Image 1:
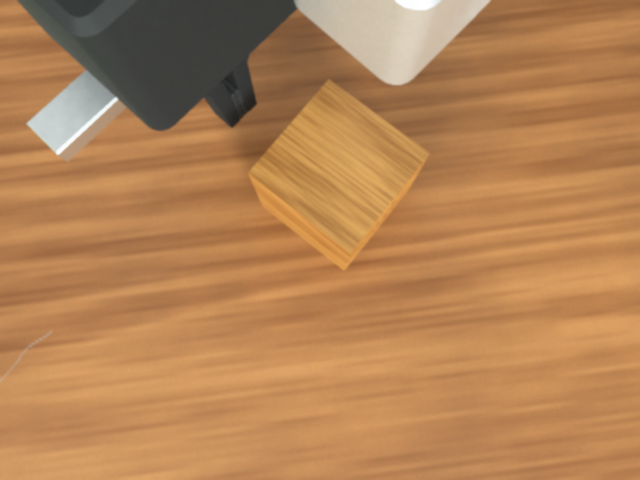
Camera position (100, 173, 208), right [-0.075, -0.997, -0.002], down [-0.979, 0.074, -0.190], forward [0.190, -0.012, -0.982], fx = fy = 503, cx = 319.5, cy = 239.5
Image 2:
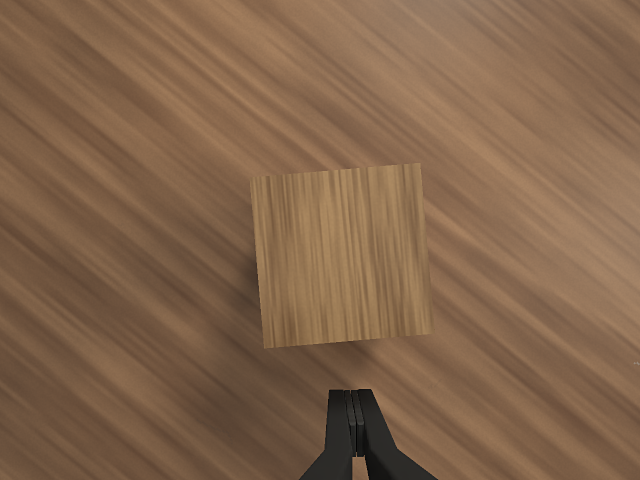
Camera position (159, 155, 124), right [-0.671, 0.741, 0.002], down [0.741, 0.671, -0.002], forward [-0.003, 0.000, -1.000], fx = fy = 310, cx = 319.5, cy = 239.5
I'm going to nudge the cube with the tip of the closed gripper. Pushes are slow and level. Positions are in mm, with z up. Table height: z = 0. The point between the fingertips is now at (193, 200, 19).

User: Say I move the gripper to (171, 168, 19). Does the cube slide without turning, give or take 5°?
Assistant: No.

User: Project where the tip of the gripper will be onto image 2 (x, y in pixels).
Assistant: (323, 292)

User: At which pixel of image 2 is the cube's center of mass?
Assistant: (337, 252)

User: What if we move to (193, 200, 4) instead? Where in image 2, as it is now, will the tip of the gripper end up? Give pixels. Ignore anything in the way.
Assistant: (346, 383)

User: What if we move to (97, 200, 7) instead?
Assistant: (517, 198)

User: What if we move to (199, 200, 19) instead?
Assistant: (339, 416)

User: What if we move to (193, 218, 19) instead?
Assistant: (389, 439)

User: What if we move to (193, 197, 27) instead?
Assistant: (345, 410)
